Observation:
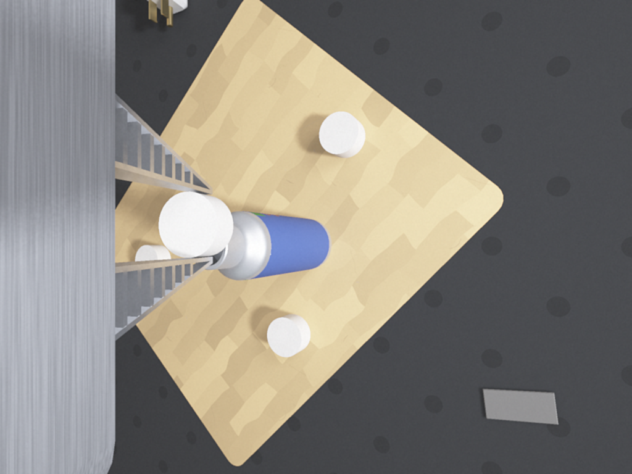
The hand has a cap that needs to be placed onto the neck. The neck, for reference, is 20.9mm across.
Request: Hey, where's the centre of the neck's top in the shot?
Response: (207, 246)
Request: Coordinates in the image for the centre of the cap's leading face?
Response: (205, 225)
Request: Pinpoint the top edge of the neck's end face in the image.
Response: (208, 223)
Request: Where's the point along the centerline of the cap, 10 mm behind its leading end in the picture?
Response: (192, 225)
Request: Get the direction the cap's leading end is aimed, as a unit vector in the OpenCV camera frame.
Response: [0.25, 0.00, 0.97]
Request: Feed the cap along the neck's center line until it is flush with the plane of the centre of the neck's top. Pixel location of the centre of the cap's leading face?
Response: (211, 226)
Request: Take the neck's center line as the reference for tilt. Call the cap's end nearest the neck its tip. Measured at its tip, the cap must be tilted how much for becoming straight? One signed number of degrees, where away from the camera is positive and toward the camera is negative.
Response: -11°
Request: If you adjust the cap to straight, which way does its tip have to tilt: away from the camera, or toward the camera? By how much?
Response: Toward the camera, 11 degrees
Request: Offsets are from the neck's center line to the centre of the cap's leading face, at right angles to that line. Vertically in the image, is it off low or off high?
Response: High
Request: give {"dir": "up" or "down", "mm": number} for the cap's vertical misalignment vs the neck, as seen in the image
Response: {"dir": "up", "mm": 8.9}
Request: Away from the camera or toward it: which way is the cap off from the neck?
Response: toward
